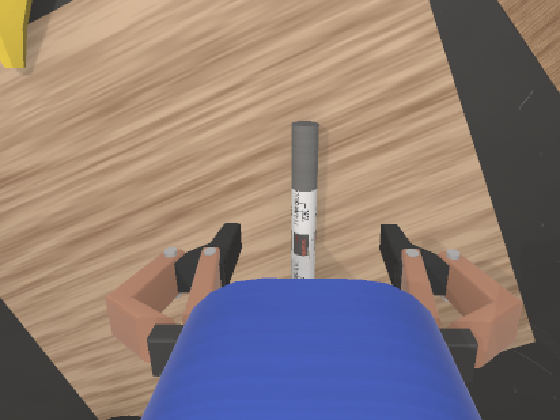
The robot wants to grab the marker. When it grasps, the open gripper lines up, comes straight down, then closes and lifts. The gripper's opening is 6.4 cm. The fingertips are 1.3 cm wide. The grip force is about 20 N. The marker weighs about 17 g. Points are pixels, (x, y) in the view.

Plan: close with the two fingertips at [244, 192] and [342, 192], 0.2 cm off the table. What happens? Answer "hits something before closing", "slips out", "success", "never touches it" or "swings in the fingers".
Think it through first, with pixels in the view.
Way in: clear.
The fingers overlap it by 1.4 cm from their tips.
Width at the pads: 1.6 cm
Once gripped, the pads press on it head-on.
Weight: about 17 g
Center of mass: [303, 228], 2.5 cm horizontally from the middle of where it's gripped
The pads can hold that.
Answer: success
